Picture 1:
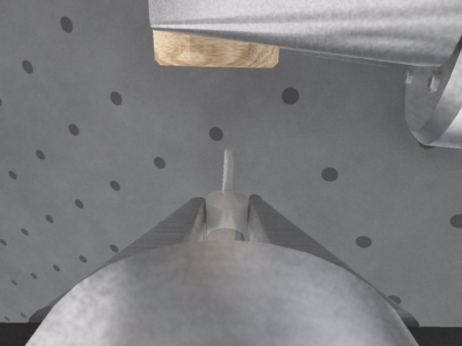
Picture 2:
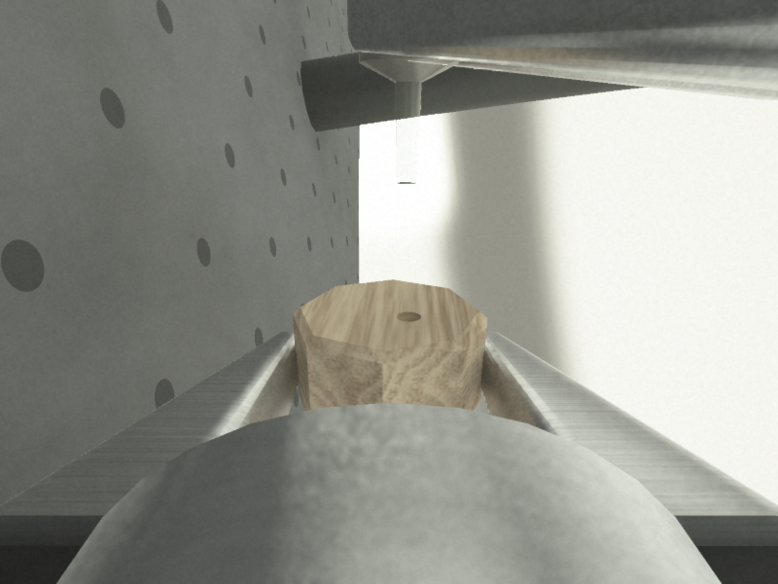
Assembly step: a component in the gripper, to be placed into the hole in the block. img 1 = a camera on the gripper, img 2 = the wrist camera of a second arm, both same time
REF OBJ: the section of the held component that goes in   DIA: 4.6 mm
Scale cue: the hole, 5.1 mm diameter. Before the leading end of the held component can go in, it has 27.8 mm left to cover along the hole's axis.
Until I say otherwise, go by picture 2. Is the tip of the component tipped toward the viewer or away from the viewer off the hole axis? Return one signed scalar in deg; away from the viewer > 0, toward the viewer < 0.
-1

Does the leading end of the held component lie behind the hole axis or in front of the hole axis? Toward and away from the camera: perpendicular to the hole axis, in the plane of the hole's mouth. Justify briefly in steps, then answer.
Picture 2: tip at (406, 183), hole at (408, 316)
Picture 1: tip at (229, 148), hole at (222, 66)
Let g be the gap along the axis, d the offset away from picture 2's camera, and s the offset to the right in picture 2
s ≈ -0.8 mm
In picture 2 it looks 24.4 mm out along the axis: 0.92 g + 0.4 d = 24.4
In picture 1 it looks 2.9 mm across the axis (right is positive): -0.94 d - 0.35 s = 2.9
Solving: g = 27.7 mm, d = -2.8 mm
Answer: in front
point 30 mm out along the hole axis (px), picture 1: (221, 154)
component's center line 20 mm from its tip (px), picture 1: (227, 199)
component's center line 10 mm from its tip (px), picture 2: (407, 125)
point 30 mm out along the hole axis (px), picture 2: (410, 169)
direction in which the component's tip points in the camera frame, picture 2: [-0.01, 0.94, 0.34]
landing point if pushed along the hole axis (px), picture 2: (404, 322)
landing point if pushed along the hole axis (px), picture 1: (231, 66)
